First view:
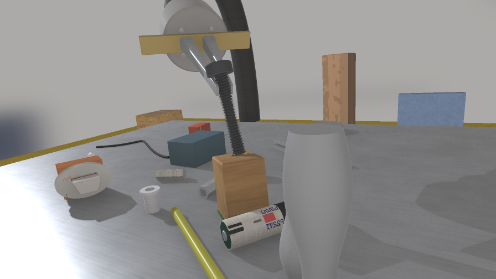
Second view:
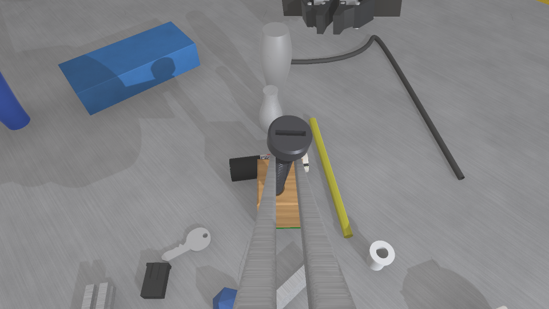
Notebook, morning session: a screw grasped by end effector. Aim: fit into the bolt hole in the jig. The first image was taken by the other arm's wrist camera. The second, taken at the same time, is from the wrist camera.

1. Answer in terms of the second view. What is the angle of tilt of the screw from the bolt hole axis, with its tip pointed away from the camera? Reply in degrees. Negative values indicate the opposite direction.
5
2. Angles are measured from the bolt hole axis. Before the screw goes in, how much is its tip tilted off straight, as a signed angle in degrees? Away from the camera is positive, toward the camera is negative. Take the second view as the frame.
+5°
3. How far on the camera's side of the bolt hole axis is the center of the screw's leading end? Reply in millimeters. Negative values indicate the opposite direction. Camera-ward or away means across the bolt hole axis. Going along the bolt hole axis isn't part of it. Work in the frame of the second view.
0.0
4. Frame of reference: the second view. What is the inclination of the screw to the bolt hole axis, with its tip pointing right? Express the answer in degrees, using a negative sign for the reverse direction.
-6
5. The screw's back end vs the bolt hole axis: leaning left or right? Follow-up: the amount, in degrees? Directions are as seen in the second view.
6° right
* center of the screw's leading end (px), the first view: (239, 153)
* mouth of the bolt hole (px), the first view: (239, 154)
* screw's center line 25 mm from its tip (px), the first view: (232, 125)
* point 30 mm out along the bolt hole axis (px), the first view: (235, 119)
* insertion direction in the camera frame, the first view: [0.11, 0.98, 0.14]
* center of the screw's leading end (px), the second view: (275, 186)
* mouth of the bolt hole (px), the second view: (274, 187)
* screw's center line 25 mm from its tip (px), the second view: (278, 173)
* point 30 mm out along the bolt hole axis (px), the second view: (274, 167)
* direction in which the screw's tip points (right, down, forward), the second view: [-0.10, 0.44, 0.89]
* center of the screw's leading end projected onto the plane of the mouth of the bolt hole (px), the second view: (274, 187)
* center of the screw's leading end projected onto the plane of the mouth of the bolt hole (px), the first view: (239, 154)
